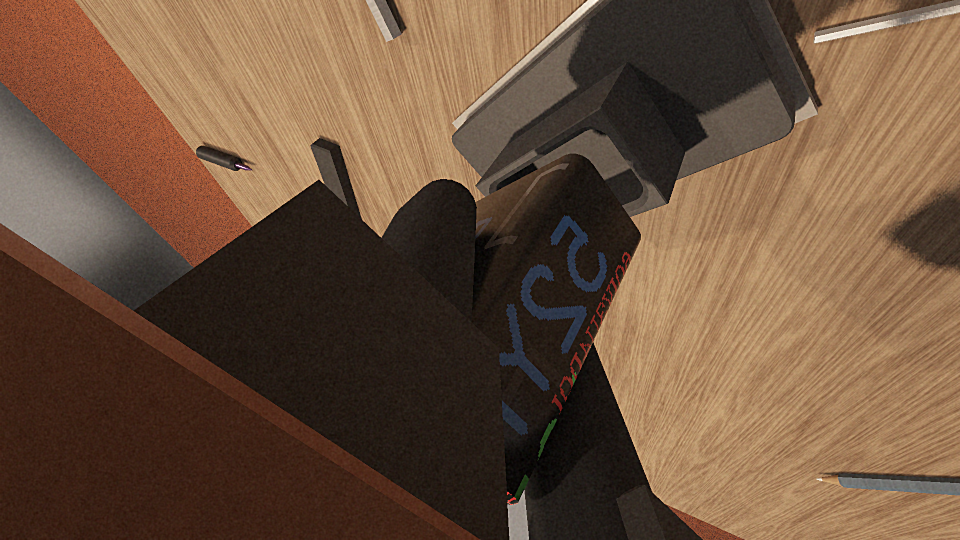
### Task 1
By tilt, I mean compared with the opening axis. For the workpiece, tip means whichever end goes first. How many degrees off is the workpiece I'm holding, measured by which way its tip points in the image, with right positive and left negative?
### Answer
3°

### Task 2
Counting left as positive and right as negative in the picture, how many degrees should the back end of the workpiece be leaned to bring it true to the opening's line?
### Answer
-3°

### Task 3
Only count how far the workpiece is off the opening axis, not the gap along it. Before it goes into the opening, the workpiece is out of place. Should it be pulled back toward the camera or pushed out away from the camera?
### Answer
Pushed out

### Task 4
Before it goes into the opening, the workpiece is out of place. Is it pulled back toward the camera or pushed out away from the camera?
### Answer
Pulled back

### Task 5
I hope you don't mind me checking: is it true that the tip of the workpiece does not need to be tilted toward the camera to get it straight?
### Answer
Yes

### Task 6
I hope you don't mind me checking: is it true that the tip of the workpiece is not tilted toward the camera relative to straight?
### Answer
No
